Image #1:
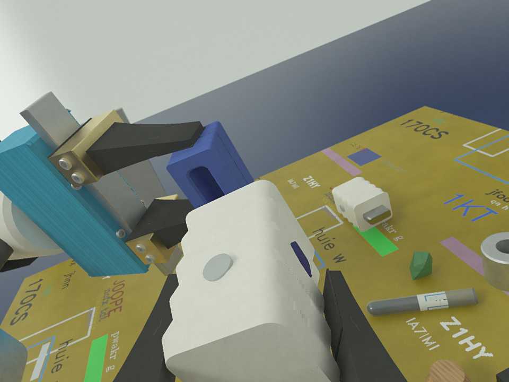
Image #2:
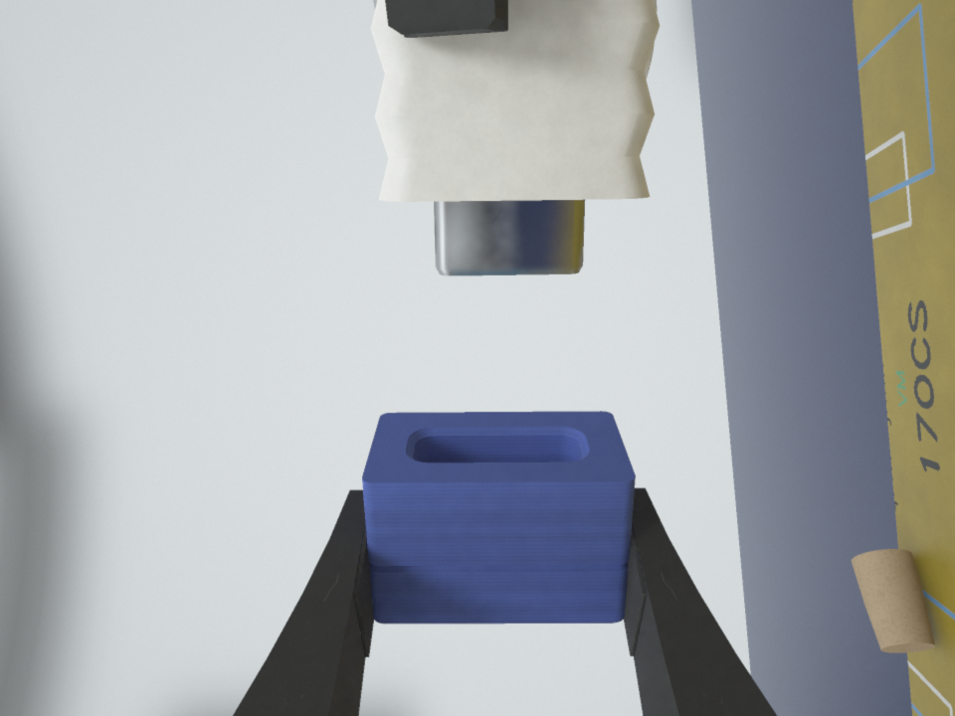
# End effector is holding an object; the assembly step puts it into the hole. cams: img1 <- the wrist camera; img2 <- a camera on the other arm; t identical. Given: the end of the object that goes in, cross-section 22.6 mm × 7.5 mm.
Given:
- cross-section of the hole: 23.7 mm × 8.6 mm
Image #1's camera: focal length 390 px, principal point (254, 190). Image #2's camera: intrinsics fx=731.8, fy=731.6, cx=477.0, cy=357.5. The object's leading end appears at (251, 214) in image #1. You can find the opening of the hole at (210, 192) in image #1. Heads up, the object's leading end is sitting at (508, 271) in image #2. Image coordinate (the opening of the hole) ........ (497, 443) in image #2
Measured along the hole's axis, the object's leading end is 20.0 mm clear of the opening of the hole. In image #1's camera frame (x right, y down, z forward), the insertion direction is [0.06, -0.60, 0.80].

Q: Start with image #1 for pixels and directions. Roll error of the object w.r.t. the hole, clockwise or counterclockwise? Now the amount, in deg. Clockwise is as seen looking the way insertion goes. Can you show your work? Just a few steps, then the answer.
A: Across its tip, its midline runs from (242, 217) to (260, 210)
Matched to the hole, that would run from (242, 217) to (261, 210)
So it's rolled about 2° counterclockwise
Answer: Counterclockwise, 2°
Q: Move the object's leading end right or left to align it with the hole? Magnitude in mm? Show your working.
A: Tip at (251, 214), hole at (210, 192)
Gap along the axis ≈ 20.0 mm
Pushed straight in, it lands at (255, 180)
Its miss has a component of 41.9 px right
Scale that way ≈ 2.54 px/mm
Offset = 41.9 / 2.54 = 16.5 mm
Answer: Left, 16.5 mm
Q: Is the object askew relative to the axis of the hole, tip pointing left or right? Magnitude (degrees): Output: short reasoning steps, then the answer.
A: Tip at (251, 214)
50 mm back along its center line: (254, 341)
If it were straight, that would be at (238, 345)
The difference has a component of 14.9 px right
At about 4.08 px/mm, that's 14.9 / 4.08 = 3.7 mm
Its rear end leans asin(3.7 / 50) = 4° that way, so its tip points left
Answer: Left, 4°
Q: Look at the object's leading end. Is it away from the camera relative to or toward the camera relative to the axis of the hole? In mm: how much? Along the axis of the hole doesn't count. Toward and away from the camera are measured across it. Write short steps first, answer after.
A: Image #1: tip at (251, 214), hole at (210, 192)
Image #2: tip at (508, 271), hole at (497, 443)
Let g be the gap along the axis, d the offset away from image #1's camera, and s the offset to the right in image #1
s ≈ 16.5 mm
In image #1 it looks 3.9 mm out along the axis: 0.62 g + 0.78 d - 0.07 s = 3.9
In image #2 it looks 26.6 mm out along the axis: 0.88 g - 0.28 d + 0.39 s = 26.6
Solving: g = 19.9 mm, d = -9.4 mm
Answer: Toward, 9.4 mm
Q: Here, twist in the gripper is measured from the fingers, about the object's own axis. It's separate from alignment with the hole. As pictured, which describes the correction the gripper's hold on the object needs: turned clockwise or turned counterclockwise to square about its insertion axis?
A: It needs to be turned clockwise.
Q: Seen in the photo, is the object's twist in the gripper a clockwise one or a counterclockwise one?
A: It's a counterclockwise twist.
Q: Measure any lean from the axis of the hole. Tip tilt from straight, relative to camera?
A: 3° away from the camera.
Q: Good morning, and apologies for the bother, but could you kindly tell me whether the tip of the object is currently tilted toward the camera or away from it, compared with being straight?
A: Away
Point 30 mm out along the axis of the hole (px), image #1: (197, 245)
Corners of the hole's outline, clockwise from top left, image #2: (416, 430), (577, 429), (585, 458), (410, 459)
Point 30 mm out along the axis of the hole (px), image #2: (496, 233)
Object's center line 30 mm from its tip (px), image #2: (509, 63)
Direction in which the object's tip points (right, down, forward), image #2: [0.01, 0.96, 0.29]
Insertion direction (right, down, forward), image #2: [0.01, 0.93, 0.37]
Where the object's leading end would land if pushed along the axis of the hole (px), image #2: (508, 388)
